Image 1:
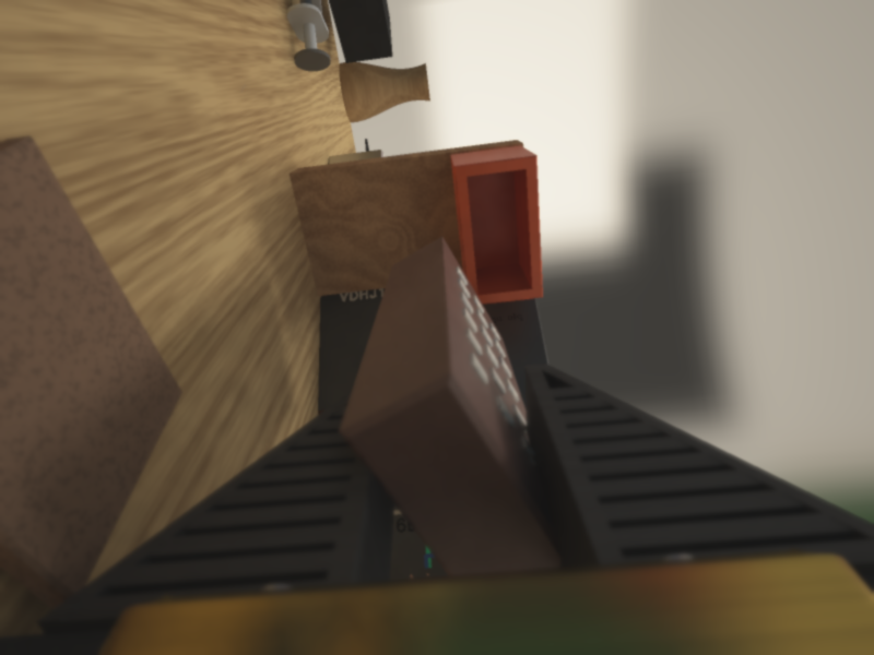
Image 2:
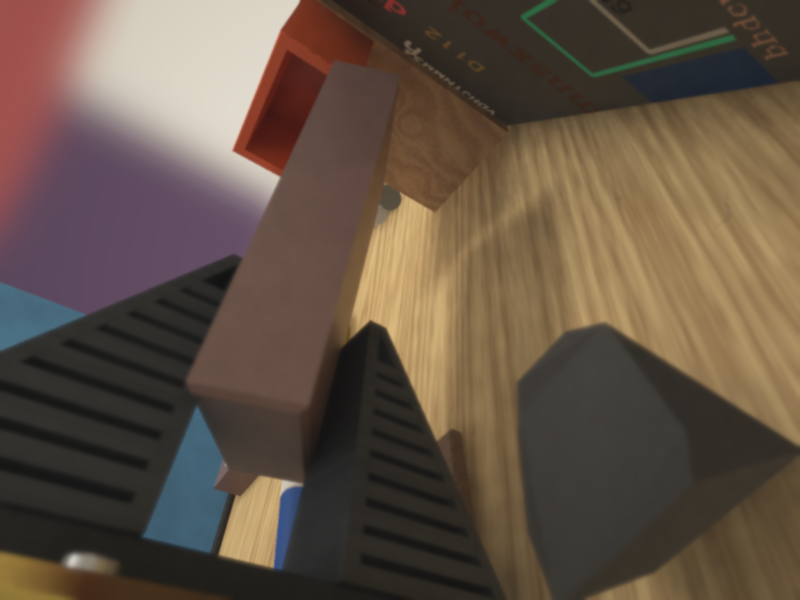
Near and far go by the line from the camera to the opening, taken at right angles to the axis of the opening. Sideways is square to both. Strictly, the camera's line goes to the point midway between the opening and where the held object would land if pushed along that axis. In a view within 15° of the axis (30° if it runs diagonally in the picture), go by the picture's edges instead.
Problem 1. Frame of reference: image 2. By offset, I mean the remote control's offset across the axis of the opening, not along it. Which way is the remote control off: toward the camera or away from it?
Toward the camera, 14 mm.
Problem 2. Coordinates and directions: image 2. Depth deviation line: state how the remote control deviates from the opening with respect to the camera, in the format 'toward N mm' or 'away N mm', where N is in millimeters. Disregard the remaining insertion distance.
toward 14 mm
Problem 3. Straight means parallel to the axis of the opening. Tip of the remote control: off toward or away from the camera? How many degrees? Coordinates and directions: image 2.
Toward, 4°
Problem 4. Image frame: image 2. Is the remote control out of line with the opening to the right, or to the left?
right
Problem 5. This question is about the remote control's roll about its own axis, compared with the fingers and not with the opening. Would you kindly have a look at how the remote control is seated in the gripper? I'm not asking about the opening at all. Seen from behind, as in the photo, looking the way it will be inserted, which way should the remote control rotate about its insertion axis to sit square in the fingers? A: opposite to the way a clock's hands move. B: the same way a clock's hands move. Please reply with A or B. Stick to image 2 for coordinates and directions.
B
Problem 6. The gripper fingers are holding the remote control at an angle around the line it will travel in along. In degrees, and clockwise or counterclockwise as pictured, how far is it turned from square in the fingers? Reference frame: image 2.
25 degrees, counterclockwise
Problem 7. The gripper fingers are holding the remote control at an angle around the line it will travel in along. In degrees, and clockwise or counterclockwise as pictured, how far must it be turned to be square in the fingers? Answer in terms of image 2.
25 degrees, clockwise
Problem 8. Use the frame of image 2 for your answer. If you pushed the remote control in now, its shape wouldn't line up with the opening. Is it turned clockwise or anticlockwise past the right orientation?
It's turned anticlockwise past it.
